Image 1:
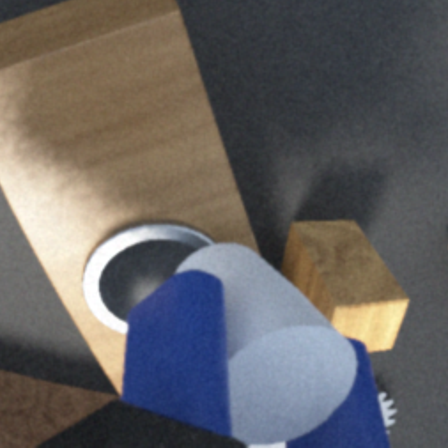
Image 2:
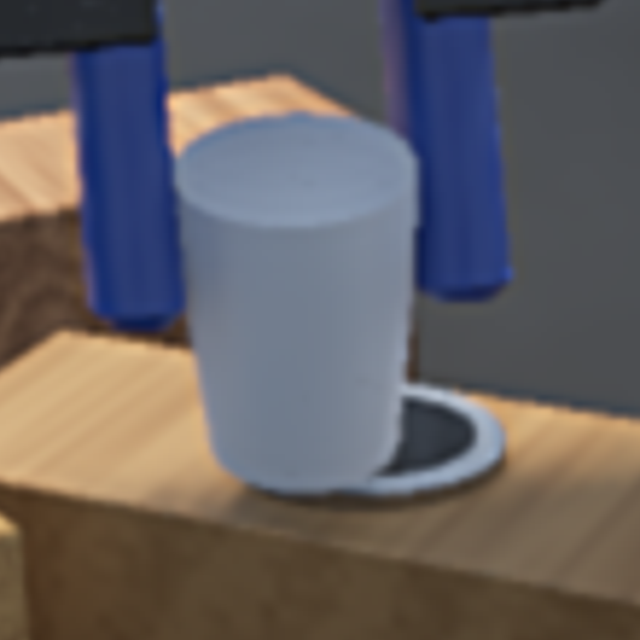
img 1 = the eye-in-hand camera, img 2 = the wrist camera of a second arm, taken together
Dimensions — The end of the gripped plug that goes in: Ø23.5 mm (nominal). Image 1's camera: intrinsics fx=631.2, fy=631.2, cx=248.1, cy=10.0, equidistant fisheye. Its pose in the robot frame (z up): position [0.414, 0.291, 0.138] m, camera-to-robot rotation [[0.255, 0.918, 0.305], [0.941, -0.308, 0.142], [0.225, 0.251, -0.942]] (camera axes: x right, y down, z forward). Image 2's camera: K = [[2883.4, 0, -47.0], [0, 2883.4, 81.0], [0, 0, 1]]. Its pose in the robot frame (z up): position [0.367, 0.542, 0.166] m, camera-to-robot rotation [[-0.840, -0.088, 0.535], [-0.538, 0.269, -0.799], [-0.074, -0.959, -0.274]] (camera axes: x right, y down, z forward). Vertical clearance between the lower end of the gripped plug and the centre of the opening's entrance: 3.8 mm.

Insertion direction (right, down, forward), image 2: [0.07, 0.96, 0.27]
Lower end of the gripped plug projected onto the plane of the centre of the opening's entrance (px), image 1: (215, 276)
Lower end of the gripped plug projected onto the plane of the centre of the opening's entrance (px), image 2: (303, 471)
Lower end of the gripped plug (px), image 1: (219, 287)
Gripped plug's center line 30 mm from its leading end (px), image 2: (294, 192)
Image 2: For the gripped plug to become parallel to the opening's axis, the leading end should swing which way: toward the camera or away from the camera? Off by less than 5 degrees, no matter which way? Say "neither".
Toward
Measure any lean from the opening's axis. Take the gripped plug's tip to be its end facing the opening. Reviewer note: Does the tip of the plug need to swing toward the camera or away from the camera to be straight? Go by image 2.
The tip needs to swing 10° toward the camera.
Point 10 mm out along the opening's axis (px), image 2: (365, 349)
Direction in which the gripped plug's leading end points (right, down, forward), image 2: [0.08, 0.89, 0.44]
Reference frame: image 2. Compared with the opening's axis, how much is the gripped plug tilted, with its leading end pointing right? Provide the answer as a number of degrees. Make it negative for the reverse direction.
-1
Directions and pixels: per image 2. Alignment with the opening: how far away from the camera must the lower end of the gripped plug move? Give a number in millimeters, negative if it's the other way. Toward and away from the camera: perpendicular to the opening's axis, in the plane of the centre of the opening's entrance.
9.6
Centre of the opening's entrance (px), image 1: (157, 286)
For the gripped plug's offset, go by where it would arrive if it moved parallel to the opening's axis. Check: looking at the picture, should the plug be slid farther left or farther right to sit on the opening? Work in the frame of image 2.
Farther right
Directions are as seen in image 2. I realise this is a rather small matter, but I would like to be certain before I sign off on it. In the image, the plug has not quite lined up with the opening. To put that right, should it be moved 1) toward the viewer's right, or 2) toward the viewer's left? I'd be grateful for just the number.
1
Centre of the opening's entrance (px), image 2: (368, 433)
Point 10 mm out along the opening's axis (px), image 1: (162, 319)
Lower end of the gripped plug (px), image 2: (302, 438)
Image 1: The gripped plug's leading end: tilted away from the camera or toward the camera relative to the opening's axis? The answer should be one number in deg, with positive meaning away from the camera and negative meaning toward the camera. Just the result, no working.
6
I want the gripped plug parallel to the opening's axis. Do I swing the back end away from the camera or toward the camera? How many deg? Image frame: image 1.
Away, 6 degrees
